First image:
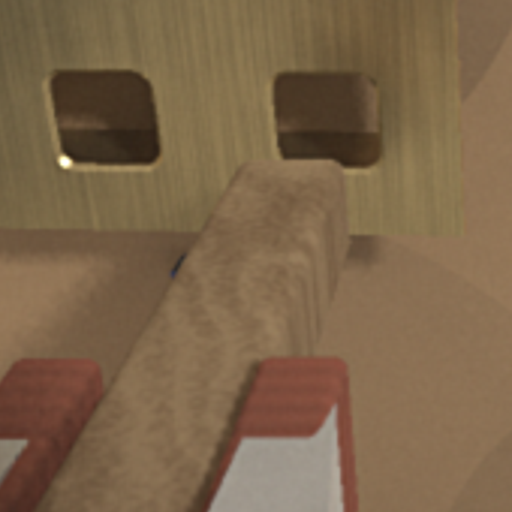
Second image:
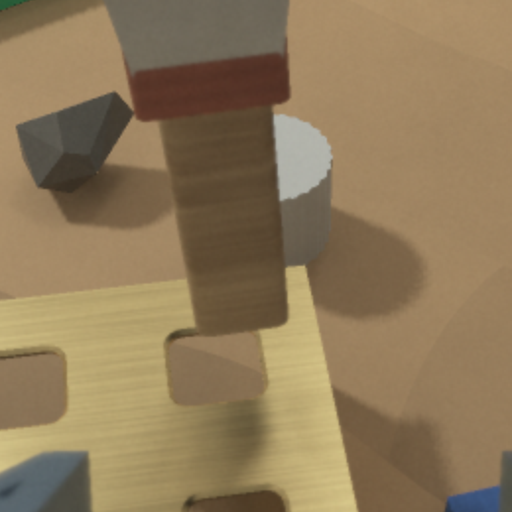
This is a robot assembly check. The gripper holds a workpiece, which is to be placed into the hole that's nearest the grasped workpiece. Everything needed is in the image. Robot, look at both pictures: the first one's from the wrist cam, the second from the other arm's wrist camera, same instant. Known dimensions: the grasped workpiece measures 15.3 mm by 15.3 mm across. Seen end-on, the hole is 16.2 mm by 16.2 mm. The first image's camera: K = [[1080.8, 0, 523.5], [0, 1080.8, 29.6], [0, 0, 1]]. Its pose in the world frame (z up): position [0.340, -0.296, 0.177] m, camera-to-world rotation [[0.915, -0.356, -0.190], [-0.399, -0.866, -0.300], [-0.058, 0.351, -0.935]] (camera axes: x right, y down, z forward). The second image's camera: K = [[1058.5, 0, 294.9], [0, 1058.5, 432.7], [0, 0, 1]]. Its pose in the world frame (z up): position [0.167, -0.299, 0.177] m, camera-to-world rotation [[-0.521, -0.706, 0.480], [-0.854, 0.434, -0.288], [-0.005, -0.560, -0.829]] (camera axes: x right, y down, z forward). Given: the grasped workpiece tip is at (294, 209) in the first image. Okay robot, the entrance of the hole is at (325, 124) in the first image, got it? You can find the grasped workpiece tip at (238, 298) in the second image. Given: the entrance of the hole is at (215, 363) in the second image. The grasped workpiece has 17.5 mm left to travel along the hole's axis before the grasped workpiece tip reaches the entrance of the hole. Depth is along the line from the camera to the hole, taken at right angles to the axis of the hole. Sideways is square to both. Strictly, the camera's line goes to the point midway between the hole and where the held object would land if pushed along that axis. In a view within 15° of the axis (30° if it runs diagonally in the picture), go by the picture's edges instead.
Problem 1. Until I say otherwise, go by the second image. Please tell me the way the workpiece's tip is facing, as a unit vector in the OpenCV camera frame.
[0.05, 0.59, 0.80]

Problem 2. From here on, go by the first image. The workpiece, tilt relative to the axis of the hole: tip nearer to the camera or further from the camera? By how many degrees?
3.2° further

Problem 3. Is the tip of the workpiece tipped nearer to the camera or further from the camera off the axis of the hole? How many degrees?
3.2° further

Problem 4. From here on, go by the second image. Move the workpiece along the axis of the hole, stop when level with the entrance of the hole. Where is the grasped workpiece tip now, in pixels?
(243, 363)

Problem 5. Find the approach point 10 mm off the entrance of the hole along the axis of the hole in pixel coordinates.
(211, 327)

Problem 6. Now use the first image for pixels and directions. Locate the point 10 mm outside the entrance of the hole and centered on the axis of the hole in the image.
(309, 153)

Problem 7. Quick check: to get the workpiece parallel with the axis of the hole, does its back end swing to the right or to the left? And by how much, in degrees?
1.5° left

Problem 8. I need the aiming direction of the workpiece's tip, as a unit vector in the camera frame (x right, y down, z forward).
[0.01, -0.32, 0.95]

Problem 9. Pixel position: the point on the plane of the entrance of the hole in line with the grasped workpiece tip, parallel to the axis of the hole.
(322, 152)

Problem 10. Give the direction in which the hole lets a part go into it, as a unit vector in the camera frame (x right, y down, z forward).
[0.06, -0.35, 0.93]

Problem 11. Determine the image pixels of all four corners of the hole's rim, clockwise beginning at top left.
(268, 75), (373, 76), (380, 171), (278, 169)

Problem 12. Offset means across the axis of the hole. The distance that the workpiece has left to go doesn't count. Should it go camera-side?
Yes.

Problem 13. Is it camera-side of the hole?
No.

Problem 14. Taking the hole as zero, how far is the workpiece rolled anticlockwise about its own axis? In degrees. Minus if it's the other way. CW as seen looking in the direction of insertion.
0.0

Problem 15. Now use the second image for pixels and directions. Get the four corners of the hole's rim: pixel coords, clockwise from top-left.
(166, 334), (254, 323), (266, 393), (174, 405)

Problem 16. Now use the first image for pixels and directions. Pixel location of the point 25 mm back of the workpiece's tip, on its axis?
(249, 308)

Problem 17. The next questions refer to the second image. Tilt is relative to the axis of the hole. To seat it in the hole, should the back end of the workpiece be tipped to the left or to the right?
right

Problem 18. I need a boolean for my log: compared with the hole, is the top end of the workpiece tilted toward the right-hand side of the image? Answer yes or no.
no
